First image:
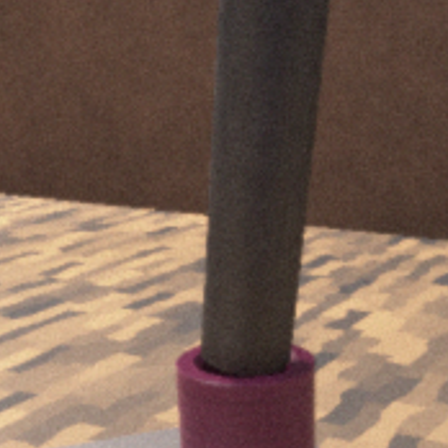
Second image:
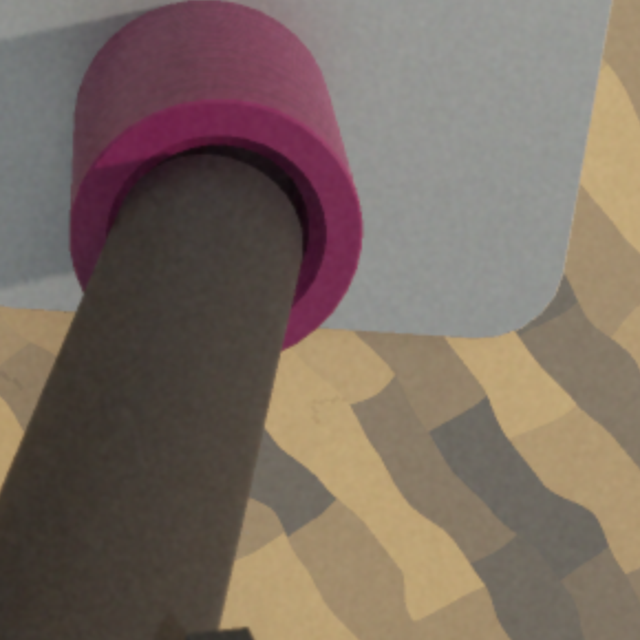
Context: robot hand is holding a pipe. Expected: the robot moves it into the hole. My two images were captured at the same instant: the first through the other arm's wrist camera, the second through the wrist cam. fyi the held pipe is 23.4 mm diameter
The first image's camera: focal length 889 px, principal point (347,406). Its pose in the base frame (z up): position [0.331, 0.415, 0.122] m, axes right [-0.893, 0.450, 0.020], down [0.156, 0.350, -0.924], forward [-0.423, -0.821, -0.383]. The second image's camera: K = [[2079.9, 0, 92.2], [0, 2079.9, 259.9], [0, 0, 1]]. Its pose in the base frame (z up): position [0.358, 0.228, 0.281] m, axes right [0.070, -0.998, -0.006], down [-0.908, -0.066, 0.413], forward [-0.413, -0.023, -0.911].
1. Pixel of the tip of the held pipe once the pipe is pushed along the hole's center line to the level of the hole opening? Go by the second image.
(207,234)
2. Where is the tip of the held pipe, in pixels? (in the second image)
(208,242)
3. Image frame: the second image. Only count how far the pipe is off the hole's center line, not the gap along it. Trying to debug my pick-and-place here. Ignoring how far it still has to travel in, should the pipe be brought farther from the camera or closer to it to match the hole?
Farther
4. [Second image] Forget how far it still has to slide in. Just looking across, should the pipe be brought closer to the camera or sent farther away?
farther away
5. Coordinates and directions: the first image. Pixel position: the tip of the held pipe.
(246,353)
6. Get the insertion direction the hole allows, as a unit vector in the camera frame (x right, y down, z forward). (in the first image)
[-0.02, 0.92, 0.38]
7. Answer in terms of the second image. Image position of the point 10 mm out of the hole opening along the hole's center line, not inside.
(220,272)
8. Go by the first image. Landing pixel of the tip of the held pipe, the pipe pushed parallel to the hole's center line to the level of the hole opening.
(246,361)
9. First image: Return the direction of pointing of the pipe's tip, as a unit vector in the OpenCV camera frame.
[-0.13, 0.85, 0.51]
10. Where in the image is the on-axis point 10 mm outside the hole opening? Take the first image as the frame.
(245,323)
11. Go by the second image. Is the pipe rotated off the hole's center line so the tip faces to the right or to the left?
Right
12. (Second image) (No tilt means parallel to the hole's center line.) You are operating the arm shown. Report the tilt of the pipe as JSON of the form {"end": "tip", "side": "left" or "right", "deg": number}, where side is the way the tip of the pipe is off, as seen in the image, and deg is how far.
{"end": "tip", "side": "right", "deg": 10}
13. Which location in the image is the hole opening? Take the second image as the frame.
(216,238)
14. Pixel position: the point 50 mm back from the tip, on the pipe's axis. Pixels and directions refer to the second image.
(142,447)
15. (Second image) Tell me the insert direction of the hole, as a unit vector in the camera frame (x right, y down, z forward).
[0.01, -0.41, 0.91]
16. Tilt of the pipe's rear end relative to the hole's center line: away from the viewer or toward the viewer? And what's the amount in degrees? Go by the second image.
0°
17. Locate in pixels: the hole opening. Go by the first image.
(246,359)
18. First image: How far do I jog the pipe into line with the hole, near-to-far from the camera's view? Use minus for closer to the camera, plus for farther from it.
+1.2 mm
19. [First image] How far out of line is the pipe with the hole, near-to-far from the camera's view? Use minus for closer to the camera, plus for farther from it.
-1.2 mm
